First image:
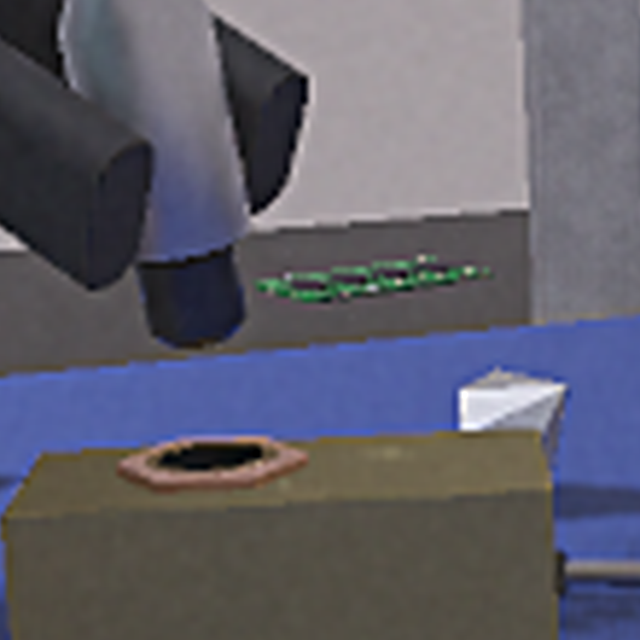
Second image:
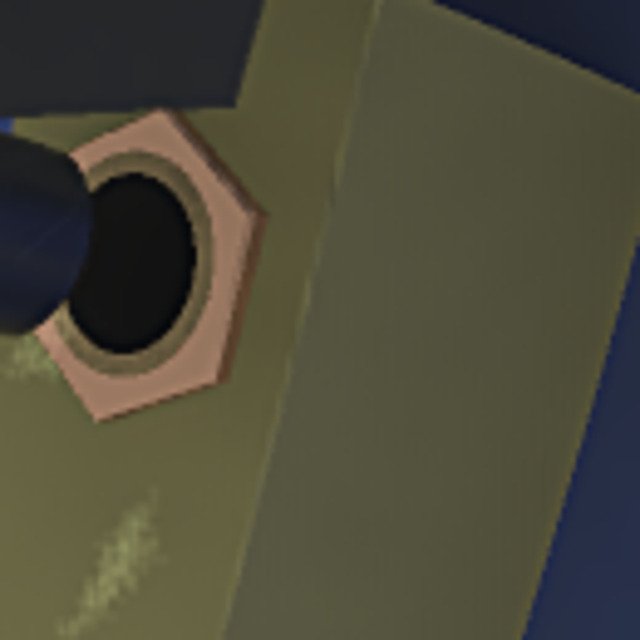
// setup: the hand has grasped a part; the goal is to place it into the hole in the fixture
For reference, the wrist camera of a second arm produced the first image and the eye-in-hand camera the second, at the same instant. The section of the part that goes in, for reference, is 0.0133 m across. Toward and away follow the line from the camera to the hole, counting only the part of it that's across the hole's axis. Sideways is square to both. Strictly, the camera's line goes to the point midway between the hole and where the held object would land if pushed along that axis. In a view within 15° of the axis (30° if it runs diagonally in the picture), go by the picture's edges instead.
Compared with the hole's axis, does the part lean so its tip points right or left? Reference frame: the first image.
right
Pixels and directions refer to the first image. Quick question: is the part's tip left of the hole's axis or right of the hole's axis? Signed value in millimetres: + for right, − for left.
-0.2
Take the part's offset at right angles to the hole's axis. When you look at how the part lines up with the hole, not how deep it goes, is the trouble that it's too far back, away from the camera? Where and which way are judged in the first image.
Yes
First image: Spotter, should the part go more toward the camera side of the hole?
Yes
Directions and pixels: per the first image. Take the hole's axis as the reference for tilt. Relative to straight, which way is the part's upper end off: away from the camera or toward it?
Its upper end is off toward the camera.
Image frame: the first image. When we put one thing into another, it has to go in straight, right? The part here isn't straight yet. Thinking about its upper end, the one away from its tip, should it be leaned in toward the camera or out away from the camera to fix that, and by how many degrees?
Out away from the camera, 8 degrees.
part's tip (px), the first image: [201, 336]
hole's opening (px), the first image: [212, 457]
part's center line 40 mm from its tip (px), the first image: [138, 41]
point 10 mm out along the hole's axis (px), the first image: [206, 382]
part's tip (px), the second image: [51, 249]
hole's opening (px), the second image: [126, 263]
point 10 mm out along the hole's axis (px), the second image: [28, 248]
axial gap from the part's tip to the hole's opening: 14.8 mm
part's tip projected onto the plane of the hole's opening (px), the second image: [199, 274]
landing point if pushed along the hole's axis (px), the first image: [209, 444]
